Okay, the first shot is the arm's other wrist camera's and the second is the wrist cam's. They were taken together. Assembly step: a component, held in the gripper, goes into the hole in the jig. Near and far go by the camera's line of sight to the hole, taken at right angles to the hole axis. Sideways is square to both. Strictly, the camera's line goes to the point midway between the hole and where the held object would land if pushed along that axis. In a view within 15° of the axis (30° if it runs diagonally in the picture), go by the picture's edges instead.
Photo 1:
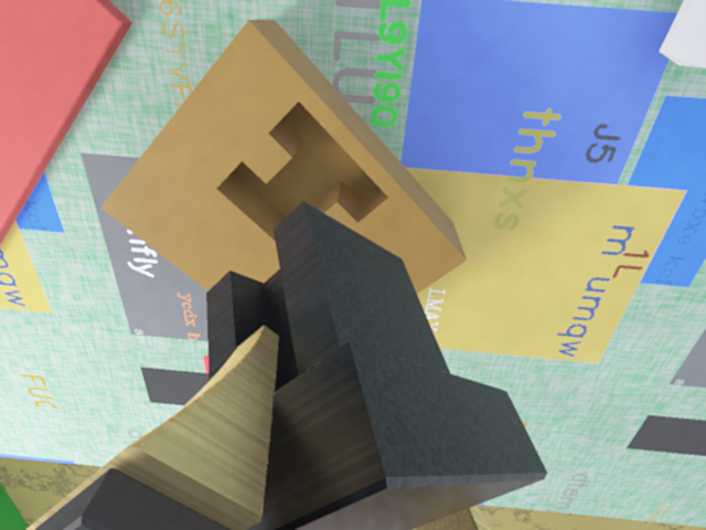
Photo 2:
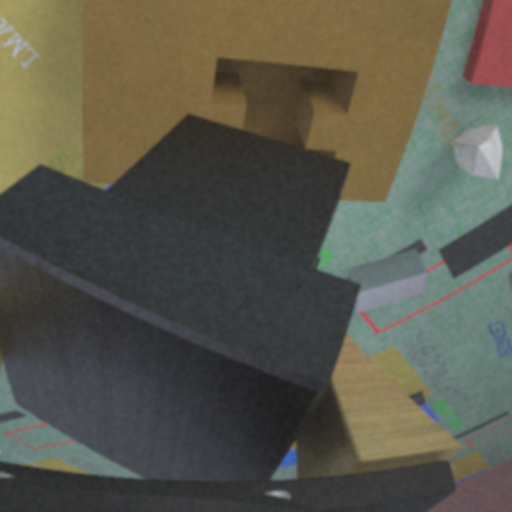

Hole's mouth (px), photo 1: (301, 193)
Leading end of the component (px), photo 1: (307, 272)
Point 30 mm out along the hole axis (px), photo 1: (285, 228)
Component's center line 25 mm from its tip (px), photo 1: (324, 344)
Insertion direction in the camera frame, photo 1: [0.06, -0.51, 0.86]
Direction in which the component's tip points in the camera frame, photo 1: [-0.24, -0.75, 0.61]
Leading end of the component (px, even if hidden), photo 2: (255, 203)
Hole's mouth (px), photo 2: (277, 127)
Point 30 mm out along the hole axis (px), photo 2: (293, 183)
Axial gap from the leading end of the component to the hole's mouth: 40.3 mm
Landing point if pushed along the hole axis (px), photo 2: (241, 123)
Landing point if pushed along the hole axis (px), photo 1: (323, 216)
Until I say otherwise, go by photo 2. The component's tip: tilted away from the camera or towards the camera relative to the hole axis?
Away
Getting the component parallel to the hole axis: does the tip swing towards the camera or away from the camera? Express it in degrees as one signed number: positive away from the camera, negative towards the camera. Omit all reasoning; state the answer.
-11
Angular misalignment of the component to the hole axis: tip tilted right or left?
Right
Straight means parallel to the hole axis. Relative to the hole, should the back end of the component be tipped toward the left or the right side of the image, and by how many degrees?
Toward the right side, 24 degrees
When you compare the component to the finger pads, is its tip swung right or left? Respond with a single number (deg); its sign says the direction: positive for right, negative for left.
+26
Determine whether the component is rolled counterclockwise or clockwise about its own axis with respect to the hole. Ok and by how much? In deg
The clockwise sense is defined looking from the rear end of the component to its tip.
2 degrees counterclockwise
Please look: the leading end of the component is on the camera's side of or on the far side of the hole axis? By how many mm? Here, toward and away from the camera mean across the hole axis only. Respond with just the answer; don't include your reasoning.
5.0 mm to the camera's side
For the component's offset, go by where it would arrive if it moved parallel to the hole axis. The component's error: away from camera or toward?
Toward the camera.
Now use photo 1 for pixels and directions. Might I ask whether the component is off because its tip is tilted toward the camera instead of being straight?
Yes
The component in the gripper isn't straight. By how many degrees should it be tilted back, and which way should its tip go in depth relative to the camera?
13°, tip away from the camera
